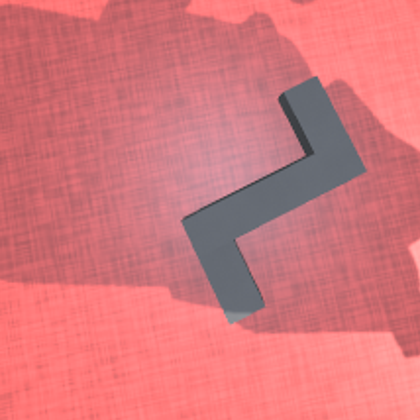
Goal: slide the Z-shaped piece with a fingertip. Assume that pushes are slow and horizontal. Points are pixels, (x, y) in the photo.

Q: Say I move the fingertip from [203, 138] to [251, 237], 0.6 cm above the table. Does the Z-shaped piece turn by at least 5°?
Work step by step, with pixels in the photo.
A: In the photo, it goes mostly down.
The center of mass is at [271, 195].
The push's line passes left of the center of mass.
Pushing down, left of the center of mass, turns it counterclockwise.
Answer: Yes
